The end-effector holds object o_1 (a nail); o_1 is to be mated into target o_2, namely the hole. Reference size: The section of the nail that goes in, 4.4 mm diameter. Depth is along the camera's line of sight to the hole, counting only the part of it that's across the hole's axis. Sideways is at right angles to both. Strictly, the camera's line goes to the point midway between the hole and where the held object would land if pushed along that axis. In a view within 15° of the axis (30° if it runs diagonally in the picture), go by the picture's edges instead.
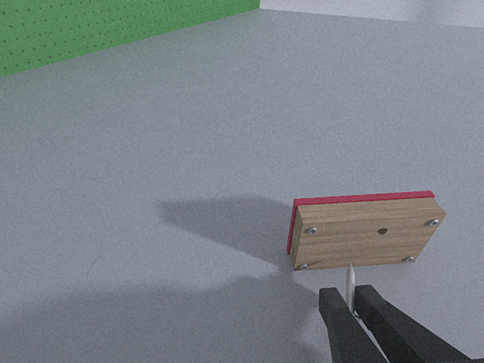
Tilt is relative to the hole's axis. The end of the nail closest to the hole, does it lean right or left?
It leans right.
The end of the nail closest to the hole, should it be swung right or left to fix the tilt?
It should be swung left.
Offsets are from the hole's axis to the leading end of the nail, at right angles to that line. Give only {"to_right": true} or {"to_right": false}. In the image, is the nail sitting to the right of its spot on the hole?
{"to_right": false}
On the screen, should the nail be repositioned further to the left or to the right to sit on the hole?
It should be repositioned further to the right.
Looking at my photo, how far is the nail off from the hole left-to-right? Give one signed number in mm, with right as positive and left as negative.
-22.9 mm
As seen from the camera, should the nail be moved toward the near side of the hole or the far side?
near
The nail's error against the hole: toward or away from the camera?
Away
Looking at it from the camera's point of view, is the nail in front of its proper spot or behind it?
behind
